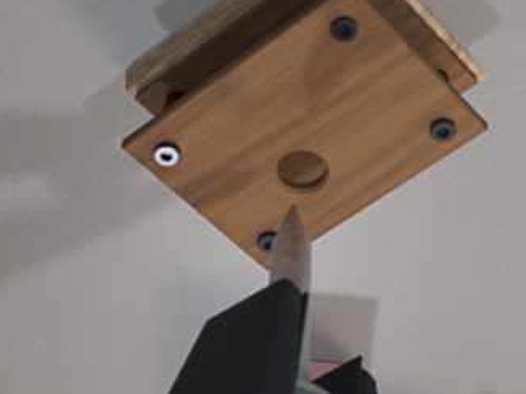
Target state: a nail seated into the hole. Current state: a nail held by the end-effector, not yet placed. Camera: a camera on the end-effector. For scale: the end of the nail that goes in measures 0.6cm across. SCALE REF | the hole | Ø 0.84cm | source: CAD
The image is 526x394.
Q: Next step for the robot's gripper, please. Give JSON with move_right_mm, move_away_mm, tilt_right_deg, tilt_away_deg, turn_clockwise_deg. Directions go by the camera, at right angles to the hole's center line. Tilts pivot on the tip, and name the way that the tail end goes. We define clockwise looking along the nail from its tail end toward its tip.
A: {"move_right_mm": 1.0, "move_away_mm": 3.8, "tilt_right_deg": 0, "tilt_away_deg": 3, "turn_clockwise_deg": 0}
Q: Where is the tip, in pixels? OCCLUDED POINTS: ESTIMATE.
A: (293, 206)
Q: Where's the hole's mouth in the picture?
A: (301, 172)
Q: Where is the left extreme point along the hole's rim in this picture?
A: (276, 171)
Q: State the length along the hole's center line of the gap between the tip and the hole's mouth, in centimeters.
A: 1.2
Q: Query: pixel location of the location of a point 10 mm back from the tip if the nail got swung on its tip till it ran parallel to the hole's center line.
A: (291, 254)
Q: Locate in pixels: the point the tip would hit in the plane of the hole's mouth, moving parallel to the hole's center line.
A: (296, 154)
